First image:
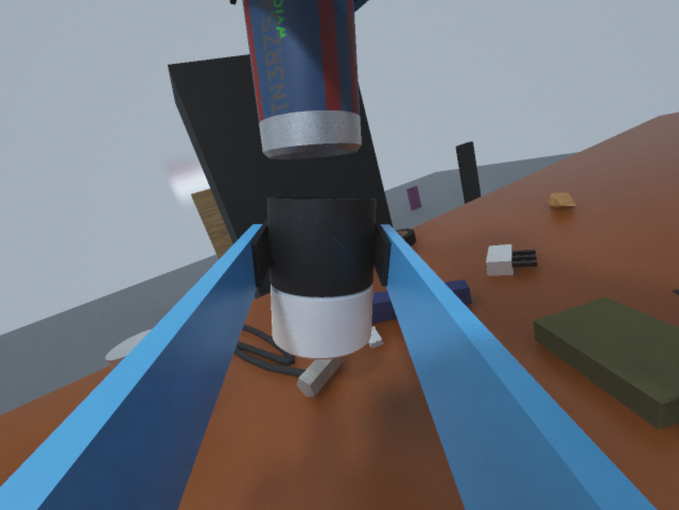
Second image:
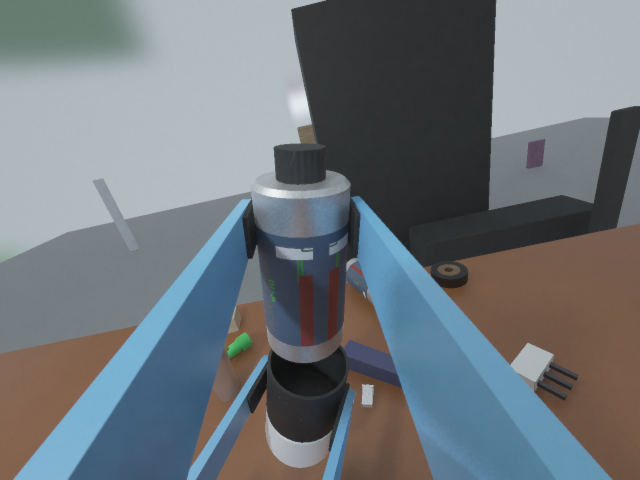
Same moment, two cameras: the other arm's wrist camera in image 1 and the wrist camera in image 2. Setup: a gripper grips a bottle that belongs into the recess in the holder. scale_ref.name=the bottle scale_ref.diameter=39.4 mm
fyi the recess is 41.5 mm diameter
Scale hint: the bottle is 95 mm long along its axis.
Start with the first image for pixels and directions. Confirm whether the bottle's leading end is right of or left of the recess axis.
Left

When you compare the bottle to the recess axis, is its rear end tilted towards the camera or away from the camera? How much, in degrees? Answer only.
Towards, 3°

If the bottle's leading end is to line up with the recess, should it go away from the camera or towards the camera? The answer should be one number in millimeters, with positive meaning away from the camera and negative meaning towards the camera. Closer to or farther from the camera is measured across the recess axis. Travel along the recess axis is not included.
-1

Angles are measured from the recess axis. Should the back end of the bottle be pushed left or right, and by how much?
Right, 5°

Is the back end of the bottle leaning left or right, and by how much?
Left, 5°
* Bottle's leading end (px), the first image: [313, 154]
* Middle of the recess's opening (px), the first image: [322, 198]
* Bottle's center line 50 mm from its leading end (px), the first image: [299, 10]
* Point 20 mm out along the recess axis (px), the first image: [322, 147]
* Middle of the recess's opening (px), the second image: [308, 360]
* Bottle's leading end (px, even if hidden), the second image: [305, 333]
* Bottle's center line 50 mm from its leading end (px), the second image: [303, 250]
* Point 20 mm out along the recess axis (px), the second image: [311, 332]
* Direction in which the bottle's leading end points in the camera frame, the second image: [0.00, 0.90, 0.43]
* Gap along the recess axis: 17 mm
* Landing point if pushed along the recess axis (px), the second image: [303, 356]
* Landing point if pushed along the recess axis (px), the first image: [313, 197]

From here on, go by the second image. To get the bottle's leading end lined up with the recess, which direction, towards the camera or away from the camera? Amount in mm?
Towards, 2 mm
